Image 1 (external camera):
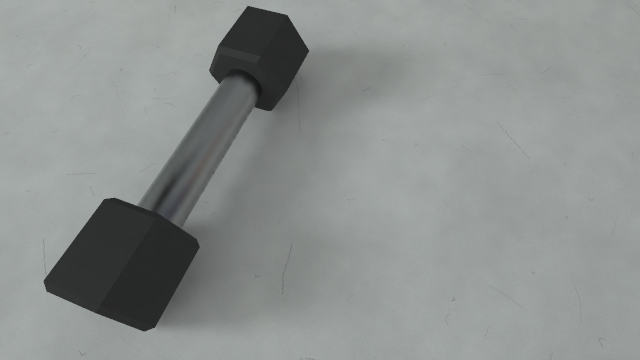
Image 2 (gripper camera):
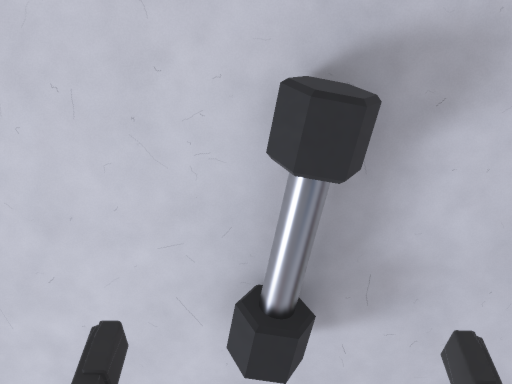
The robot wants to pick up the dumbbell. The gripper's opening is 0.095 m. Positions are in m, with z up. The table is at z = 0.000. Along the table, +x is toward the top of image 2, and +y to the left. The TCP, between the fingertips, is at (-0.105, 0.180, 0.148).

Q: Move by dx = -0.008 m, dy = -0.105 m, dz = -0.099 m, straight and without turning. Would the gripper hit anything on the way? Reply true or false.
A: false

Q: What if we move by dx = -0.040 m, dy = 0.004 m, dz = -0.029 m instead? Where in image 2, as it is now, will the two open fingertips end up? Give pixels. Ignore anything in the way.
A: (151, 358) and (388, 364)

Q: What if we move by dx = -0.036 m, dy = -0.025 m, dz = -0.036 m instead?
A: (224, 337) and (456, 344)

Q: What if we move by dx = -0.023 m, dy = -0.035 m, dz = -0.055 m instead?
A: (248, 284) and (465, 290)

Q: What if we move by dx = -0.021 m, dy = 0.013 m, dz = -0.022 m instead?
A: (114, 333) and (374, 340)
